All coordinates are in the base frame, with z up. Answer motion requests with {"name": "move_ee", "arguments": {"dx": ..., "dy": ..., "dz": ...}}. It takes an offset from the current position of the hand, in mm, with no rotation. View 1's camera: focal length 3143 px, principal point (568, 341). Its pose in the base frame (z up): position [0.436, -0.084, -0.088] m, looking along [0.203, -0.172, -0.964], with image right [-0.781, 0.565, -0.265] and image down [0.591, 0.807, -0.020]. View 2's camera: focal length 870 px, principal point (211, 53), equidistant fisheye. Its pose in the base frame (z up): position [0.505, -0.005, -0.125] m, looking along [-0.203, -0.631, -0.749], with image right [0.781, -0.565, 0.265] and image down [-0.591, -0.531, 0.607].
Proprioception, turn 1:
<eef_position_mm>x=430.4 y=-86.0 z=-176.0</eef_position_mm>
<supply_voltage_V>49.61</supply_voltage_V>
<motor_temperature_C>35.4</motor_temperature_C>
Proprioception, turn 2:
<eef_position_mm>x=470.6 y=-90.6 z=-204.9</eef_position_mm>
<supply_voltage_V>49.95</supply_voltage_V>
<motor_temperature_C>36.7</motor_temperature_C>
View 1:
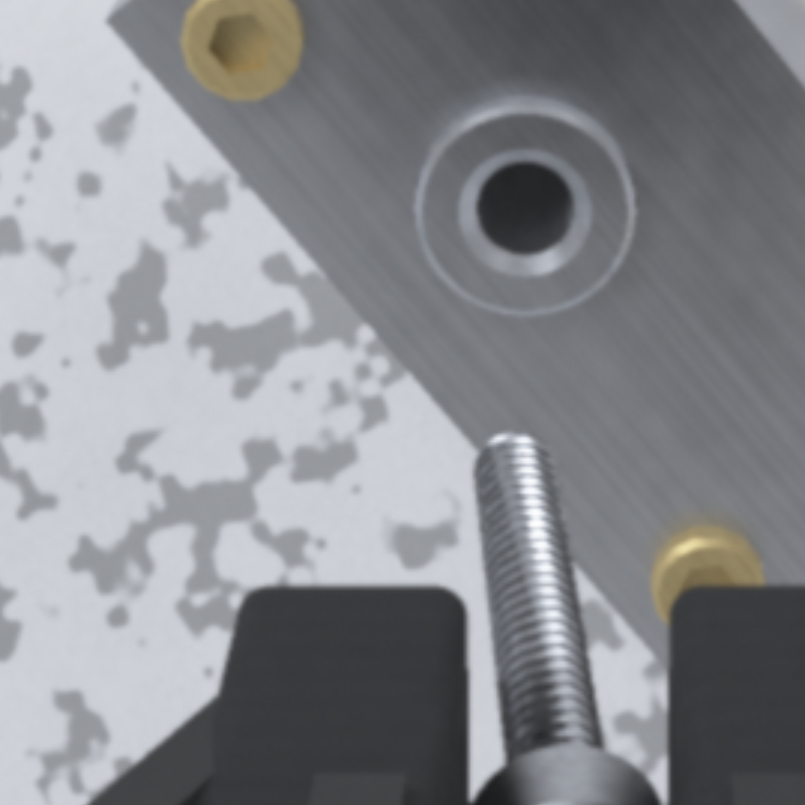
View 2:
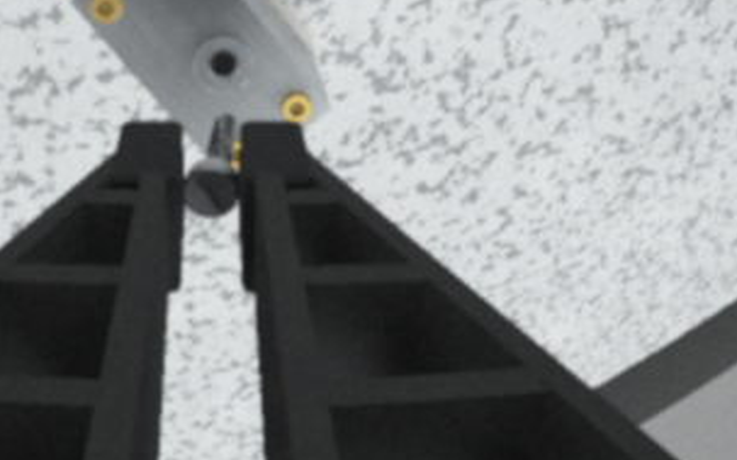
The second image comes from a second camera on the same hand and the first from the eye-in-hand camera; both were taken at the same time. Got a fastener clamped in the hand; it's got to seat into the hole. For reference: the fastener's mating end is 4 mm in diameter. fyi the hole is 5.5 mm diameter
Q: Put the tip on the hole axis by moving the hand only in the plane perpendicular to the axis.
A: {"name": "move_ee", "arguments": {"dx": -1.2, "dy": -1.3, "dz": 0.6}}

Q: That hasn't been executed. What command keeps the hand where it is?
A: {"name": "move_ee", "arguments": {"dx": 0.0, "dy": 0.0, "dz": 0.0}}

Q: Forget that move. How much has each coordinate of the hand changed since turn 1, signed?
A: x=40.2 y=-4.6 z=-28.9
